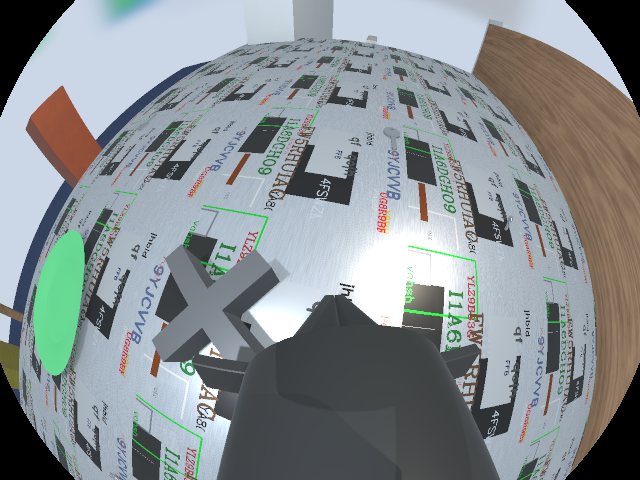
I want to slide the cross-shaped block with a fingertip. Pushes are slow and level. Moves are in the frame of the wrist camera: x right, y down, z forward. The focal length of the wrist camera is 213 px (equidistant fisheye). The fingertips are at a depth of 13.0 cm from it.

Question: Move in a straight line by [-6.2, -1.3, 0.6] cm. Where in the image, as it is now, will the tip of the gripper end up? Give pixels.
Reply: [241, 273]

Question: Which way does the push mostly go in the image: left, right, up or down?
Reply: left

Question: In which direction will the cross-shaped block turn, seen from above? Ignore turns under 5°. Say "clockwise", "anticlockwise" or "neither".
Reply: anticlockwise
